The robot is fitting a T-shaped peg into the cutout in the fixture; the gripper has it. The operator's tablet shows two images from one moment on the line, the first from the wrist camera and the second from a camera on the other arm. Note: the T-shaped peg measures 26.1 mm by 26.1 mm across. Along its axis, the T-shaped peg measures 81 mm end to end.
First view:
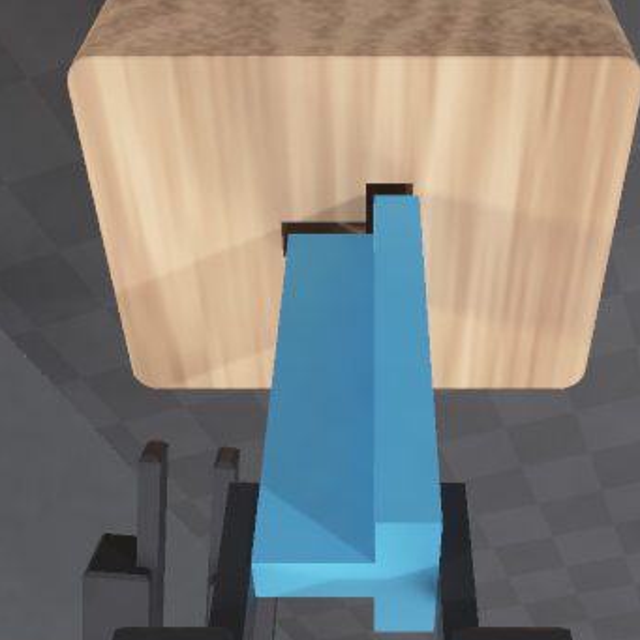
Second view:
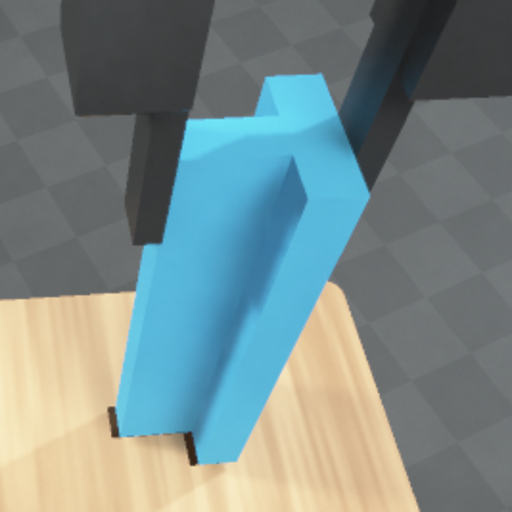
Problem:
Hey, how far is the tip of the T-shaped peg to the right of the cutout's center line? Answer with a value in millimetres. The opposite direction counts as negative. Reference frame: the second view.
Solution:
1.8

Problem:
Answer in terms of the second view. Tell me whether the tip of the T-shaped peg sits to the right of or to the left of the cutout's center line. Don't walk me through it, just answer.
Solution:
Right

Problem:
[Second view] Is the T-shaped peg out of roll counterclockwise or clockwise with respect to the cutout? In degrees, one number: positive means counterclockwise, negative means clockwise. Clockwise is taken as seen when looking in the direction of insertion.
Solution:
0

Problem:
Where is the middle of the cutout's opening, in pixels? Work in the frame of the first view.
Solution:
(346, 239)

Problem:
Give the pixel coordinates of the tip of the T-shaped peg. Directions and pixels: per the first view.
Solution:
(353, 250)

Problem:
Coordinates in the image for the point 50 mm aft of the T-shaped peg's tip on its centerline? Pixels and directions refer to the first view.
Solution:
(349, 425)

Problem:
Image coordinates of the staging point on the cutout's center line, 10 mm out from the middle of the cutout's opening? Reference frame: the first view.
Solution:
(345, 268)

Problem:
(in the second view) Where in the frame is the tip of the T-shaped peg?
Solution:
(171, 417)

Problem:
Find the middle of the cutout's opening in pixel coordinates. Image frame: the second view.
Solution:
(163, 418)

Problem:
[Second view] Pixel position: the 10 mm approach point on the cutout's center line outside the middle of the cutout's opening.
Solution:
(170, 396)

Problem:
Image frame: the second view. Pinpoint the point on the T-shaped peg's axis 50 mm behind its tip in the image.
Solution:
(215, 276)

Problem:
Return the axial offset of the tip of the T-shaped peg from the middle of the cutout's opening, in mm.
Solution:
2.1 mm

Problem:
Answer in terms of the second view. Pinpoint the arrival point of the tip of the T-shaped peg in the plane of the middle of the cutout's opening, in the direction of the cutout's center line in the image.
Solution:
(170, 422)

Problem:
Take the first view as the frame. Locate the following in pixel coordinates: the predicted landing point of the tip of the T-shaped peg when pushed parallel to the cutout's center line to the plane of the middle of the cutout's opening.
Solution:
(353, 244)

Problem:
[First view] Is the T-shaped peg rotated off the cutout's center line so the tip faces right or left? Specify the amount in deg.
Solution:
0 degrees
